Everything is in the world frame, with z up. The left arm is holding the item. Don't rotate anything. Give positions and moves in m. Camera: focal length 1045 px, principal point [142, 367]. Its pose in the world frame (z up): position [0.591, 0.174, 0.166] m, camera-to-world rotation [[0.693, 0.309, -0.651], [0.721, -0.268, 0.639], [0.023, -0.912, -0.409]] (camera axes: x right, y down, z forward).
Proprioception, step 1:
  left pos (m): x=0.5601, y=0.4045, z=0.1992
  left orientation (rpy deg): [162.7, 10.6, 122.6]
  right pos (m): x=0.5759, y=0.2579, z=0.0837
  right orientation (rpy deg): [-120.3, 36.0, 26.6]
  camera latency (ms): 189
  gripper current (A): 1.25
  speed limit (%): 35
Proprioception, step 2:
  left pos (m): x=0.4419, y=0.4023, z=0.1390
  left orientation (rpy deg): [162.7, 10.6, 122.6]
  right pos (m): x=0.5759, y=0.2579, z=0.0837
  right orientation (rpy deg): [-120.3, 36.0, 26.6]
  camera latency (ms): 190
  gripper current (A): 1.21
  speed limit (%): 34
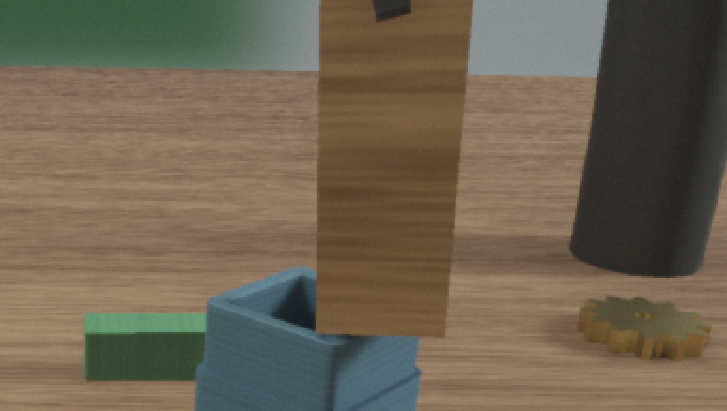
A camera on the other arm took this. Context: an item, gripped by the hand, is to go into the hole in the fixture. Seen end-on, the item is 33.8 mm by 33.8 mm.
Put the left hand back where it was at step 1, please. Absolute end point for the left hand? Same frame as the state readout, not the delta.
x=0.5601, y=0.4045, z=0.1992
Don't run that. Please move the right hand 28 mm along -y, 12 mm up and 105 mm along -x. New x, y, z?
x=0.4709, y=0.2299, z=0.0957
